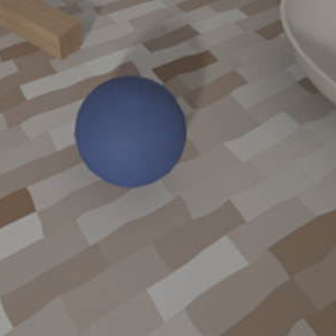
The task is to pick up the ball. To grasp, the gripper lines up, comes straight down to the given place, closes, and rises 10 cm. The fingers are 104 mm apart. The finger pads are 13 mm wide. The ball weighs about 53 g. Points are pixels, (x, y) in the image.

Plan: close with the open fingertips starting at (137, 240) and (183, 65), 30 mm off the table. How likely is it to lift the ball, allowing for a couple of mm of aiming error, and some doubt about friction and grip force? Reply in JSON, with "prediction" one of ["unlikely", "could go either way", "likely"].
{"prediction": "could go either way"}
